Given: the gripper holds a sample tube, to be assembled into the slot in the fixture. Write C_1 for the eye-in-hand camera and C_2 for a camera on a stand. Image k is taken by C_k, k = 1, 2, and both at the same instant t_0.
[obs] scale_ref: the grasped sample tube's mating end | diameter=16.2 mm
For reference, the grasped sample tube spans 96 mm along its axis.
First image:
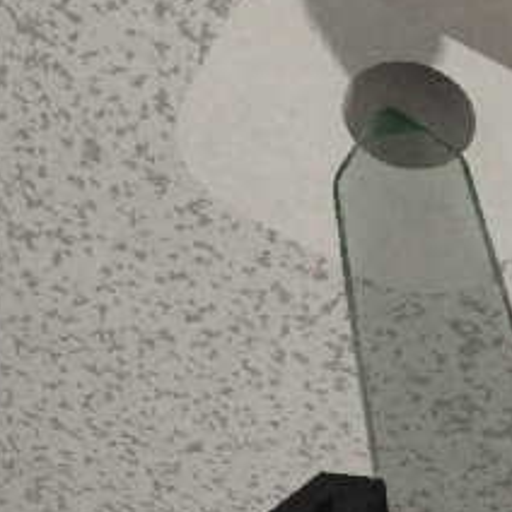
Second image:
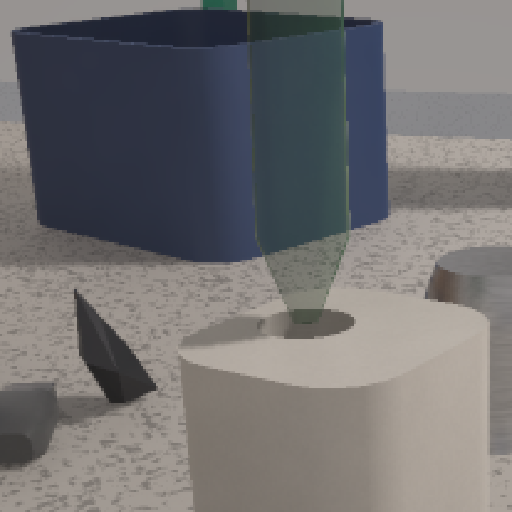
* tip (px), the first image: [388, 120]
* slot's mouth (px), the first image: [408, 117]
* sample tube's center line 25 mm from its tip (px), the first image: [414, 244]
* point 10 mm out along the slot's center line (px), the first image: [393, 163]
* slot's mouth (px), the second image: [306, 323]
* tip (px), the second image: [305, 323]
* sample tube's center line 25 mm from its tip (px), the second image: [300, 175]
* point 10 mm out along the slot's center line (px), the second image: [302, 267]
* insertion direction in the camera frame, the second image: [0.03, 0.91, 0.42]
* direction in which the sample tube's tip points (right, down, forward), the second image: [0.02, 0.99, 0.13]
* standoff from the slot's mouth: 0.7 mm
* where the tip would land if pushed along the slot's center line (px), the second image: [305, 327]
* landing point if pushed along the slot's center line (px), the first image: [389, 117]

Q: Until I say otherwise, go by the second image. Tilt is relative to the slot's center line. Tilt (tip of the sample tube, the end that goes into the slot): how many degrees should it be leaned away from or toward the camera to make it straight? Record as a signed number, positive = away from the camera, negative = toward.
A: 17°

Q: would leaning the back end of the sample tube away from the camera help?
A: no

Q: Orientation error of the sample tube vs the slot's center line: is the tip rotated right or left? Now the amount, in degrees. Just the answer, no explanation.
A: 2° left

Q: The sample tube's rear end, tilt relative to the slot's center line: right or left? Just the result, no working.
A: right

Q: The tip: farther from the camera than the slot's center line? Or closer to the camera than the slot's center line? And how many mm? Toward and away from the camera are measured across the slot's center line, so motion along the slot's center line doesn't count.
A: 2.4 mm closer

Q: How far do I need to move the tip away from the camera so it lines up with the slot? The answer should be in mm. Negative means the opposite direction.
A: 2.4
